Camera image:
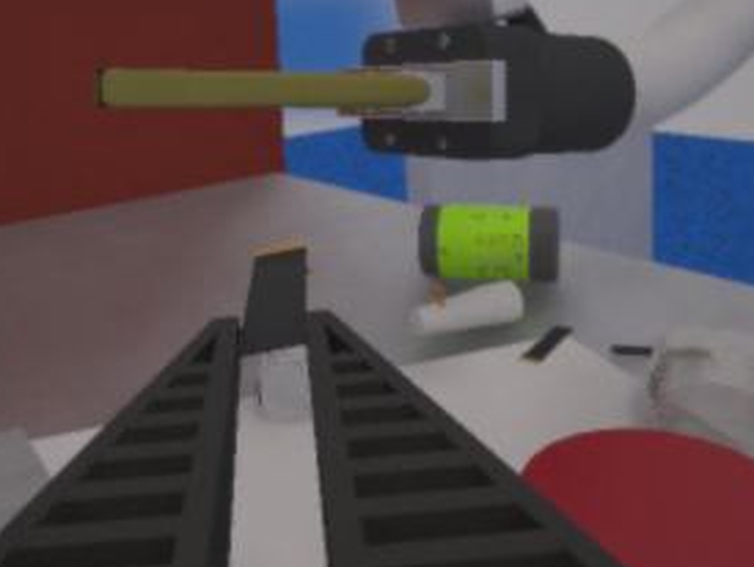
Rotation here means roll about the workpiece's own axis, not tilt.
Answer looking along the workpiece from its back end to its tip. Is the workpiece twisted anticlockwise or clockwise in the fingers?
anticlockwise
